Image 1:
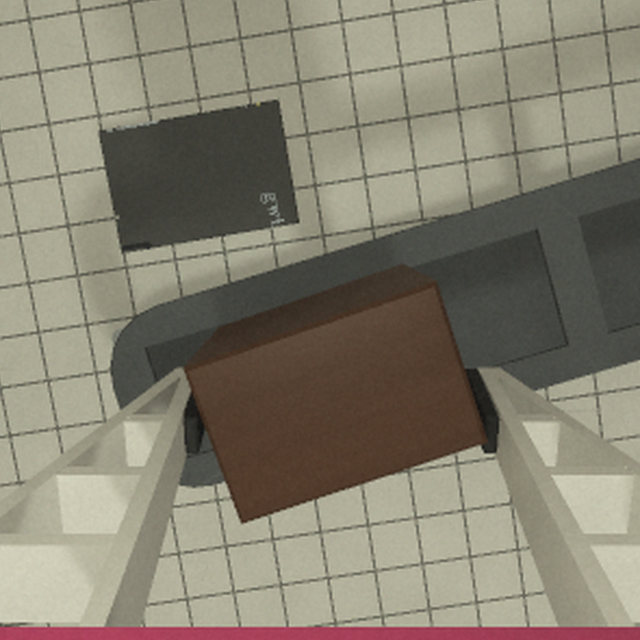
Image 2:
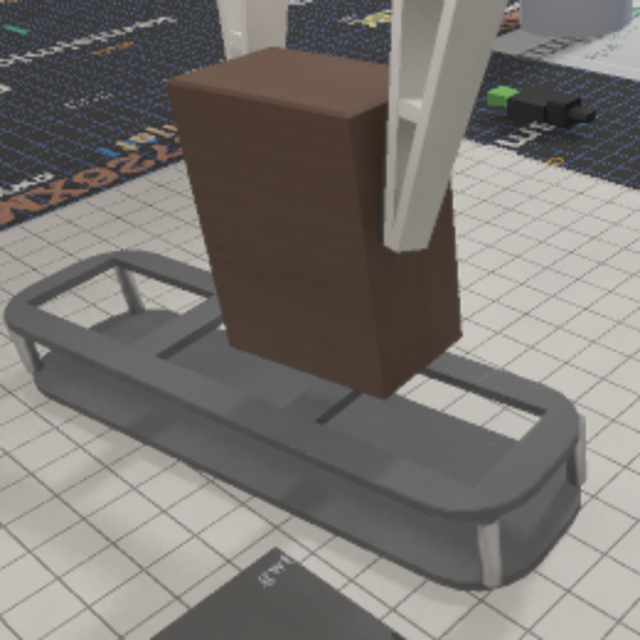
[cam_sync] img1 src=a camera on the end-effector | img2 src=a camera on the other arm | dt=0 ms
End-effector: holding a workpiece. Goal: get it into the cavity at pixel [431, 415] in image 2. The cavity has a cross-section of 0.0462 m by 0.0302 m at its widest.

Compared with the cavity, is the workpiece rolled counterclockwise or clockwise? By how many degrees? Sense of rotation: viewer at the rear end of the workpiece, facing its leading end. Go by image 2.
Counterclockwise, 2°
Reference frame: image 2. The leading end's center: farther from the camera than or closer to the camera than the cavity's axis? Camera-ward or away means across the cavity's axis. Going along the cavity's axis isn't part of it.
Farther
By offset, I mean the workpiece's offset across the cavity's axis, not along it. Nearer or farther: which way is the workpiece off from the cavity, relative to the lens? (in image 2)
Farther
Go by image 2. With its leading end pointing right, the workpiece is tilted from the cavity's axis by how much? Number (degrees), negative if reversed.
-2
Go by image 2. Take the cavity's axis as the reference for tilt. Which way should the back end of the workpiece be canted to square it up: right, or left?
It should be canted left.
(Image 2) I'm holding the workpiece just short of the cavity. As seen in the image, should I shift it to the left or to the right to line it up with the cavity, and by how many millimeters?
To the right, 16.3 mm
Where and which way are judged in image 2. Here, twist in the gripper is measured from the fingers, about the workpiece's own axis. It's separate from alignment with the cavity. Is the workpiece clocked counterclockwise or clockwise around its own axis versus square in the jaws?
Counterclockwise
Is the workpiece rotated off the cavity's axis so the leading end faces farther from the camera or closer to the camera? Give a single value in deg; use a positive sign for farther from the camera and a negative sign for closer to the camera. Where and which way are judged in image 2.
-2
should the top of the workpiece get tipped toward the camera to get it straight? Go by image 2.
yes
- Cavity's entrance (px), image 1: (249, 378)
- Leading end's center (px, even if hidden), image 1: (330, 354)
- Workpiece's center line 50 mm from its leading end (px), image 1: (335, 393)
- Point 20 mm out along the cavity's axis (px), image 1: (242, 388)
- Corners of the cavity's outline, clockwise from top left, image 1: (144, 347), (319, 294), (353, 409), (180, 460)
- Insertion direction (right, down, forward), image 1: [0.01, -0.13, 0.99]
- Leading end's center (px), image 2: (347, 344)
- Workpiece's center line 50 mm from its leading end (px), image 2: (314, 136)
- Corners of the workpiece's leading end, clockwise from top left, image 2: (235, 348), (315, 297), (458, 341), (385, 400)
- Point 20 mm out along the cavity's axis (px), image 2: (420, 345)
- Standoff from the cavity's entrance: 14.0 mm
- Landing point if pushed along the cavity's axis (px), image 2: (357, 391)
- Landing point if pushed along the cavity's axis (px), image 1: (330, 349)
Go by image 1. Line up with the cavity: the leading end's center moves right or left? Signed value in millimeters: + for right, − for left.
-20.5
